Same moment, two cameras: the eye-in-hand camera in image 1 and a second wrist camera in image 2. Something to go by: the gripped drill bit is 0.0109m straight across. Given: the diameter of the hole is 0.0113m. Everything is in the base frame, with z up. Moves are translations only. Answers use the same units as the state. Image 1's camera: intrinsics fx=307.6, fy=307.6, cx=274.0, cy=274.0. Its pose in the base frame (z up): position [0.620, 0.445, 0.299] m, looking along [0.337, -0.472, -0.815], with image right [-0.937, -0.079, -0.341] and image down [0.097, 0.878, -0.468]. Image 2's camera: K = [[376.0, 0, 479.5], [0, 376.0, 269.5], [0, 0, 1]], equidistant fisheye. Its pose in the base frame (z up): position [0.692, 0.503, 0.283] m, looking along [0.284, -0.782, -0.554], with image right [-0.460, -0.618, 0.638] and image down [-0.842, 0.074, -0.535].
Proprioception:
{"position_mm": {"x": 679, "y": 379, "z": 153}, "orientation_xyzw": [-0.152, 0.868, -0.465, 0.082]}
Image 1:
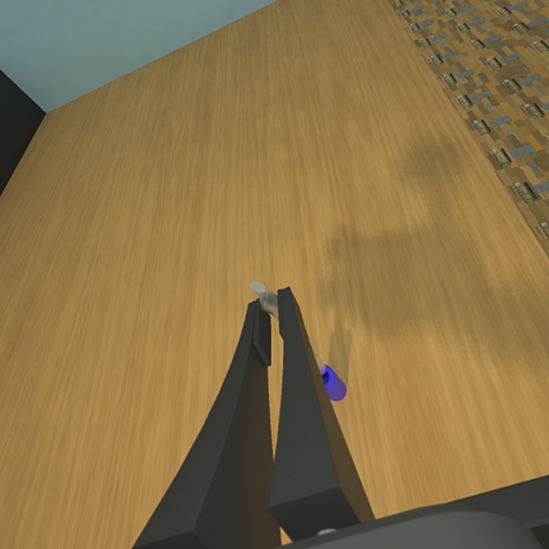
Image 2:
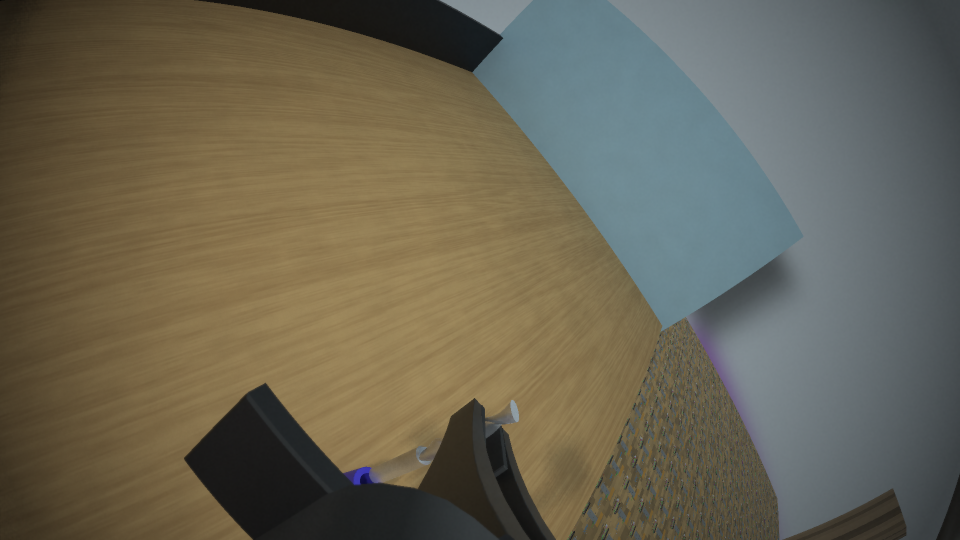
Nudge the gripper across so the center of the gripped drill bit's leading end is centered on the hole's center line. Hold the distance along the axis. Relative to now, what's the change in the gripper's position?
{"x": -2, "y": 5, "z": 0}
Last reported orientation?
[-0.152, 0.868, -0.465, 0.082]
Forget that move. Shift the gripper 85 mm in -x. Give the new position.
{"x": 594, "y": 379, "z": 153}
